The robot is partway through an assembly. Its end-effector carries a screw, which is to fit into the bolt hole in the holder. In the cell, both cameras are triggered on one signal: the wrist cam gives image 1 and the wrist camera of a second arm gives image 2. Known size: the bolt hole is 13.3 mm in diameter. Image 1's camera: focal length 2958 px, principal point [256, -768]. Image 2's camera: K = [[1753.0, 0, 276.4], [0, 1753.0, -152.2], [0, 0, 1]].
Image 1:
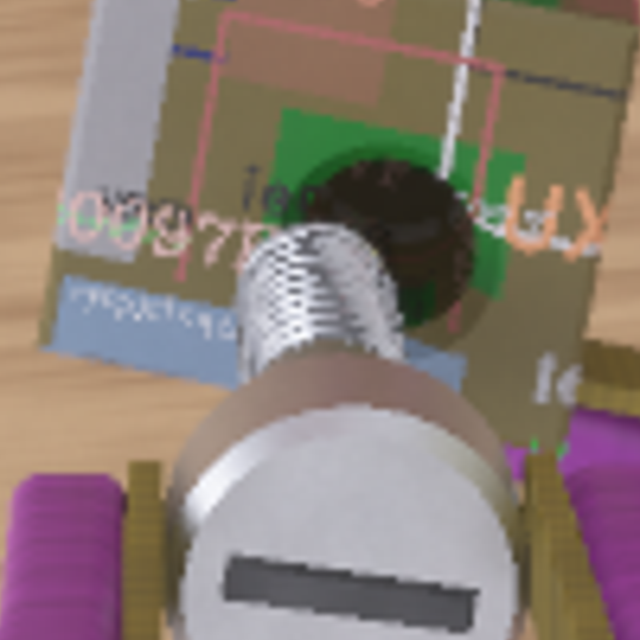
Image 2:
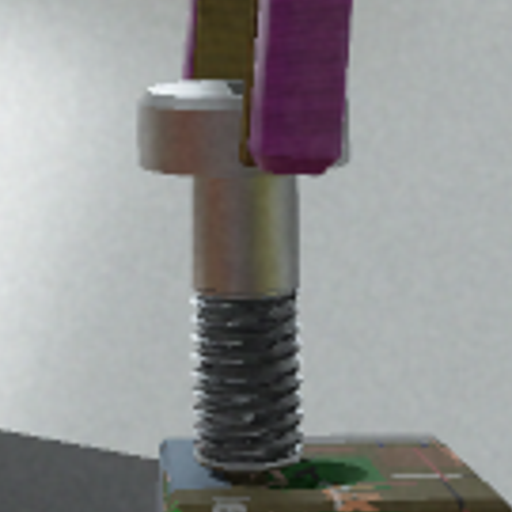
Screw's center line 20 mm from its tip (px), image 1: [330, 432]
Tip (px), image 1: [313, 295]
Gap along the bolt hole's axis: 0.8 mm
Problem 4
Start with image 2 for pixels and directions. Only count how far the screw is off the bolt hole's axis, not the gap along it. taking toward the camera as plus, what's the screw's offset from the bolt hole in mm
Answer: -4.5 mm
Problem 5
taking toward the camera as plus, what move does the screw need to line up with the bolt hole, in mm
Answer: +4.5 mm
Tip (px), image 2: [248, 458]
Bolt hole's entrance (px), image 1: [387, 253]
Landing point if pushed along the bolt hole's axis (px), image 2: [248, 465]
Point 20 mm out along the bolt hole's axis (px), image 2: [289, 276]
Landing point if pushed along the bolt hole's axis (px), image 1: [314, 291]
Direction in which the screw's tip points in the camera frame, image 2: [0.02, 1.00, -0.04]
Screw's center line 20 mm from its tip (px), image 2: [245, 269]
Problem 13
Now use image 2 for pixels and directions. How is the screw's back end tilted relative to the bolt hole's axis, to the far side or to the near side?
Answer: Near side
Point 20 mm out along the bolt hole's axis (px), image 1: [375, 372]
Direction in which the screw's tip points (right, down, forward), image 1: [-0.04, -0.11, 0.99]
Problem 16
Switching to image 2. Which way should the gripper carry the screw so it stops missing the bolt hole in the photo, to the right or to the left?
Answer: It should carry it to the right.
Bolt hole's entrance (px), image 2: [289, 473]
